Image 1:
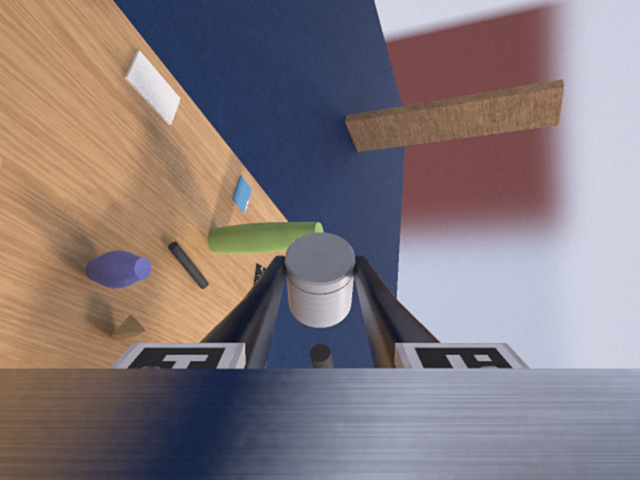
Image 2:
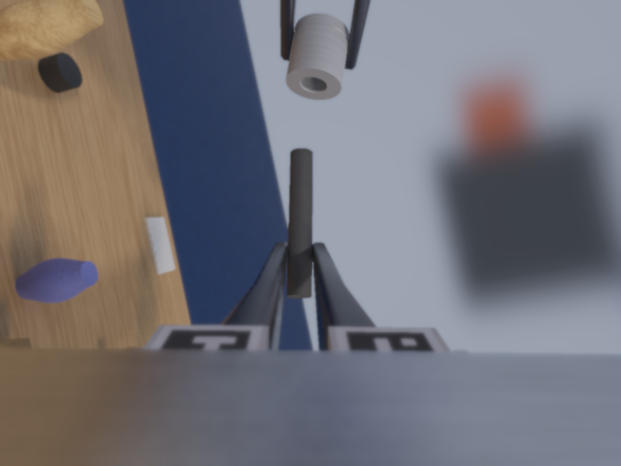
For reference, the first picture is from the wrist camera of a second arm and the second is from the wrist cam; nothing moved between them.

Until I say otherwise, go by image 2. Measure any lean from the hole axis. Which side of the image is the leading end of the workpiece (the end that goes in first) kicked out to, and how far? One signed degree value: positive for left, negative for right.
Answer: 7°
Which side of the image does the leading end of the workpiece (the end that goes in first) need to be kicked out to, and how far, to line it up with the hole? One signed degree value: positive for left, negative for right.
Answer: -7°
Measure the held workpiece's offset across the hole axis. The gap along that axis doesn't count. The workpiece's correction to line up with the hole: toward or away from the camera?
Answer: Away
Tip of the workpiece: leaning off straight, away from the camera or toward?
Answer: Away
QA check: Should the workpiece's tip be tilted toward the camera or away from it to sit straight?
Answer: The tip should be tilted 6° toward the camera.
